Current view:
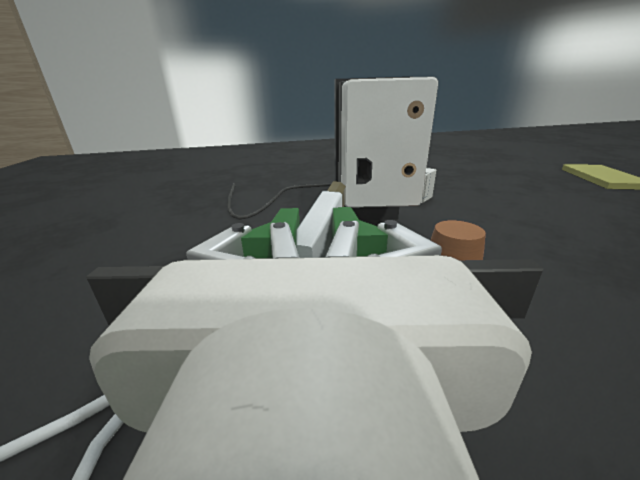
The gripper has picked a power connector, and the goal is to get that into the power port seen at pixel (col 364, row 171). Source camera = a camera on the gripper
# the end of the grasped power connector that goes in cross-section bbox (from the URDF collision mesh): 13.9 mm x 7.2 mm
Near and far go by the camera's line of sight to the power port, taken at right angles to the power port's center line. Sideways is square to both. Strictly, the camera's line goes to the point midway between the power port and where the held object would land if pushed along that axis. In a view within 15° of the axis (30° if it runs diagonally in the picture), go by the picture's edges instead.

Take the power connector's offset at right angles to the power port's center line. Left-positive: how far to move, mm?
-17.7 mm
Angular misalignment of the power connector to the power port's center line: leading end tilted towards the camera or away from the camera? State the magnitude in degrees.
2° towards
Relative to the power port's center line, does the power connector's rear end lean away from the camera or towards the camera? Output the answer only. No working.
Away
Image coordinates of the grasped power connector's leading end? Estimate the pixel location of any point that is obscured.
x=339, y=193
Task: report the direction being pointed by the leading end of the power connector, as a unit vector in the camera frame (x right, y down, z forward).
[0.29, -0.56, 0.78]
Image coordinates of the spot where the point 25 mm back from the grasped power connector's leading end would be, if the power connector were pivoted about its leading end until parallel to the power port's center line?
x=342, y=209
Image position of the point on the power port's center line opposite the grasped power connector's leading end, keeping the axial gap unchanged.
x=370, y=183
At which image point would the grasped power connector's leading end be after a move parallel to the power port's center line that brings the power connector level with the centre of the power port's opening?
x=337, y=180
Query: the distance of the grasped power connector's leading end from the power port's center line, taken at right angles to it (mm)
17.7
